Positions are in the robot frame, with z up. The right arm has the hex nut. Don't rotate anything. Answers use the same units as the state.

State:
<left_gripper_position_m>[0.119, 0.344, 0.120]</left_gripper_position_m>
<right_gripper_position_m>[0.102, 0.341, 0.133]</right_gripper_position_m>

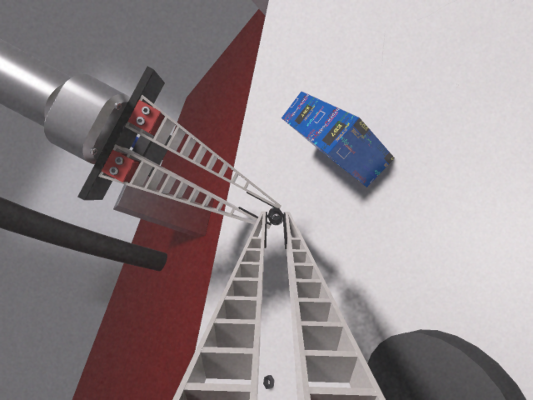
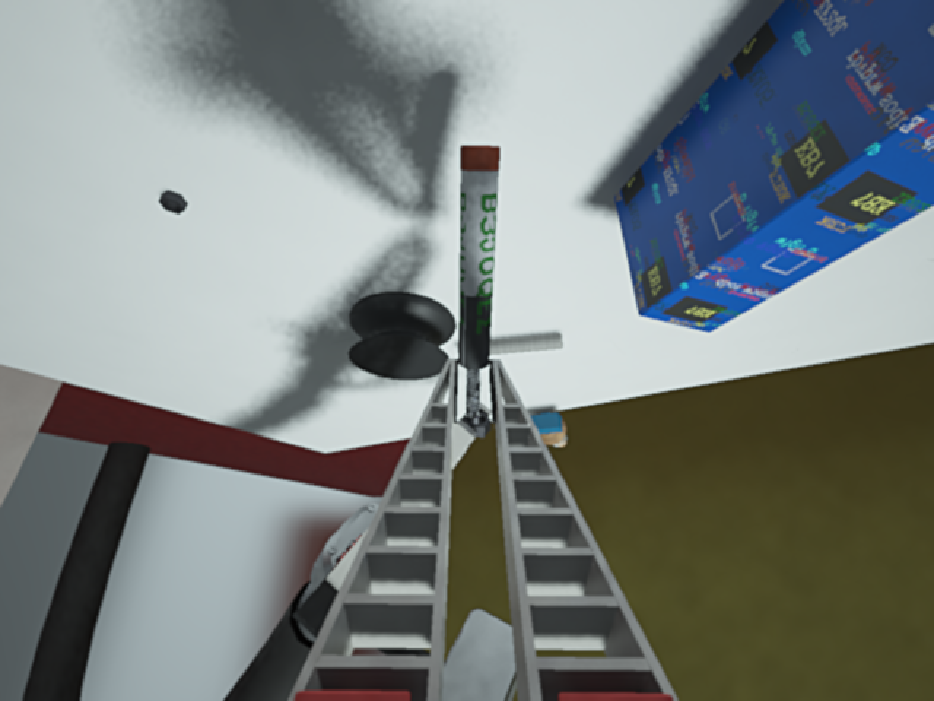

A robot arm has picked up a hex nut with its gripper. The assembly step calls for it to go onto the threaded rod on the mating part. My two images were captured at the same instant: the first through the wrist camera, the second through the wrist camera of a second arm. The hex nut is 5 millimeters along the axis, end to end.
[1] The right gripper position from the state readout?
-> [0.102, 0.341, 0.133]
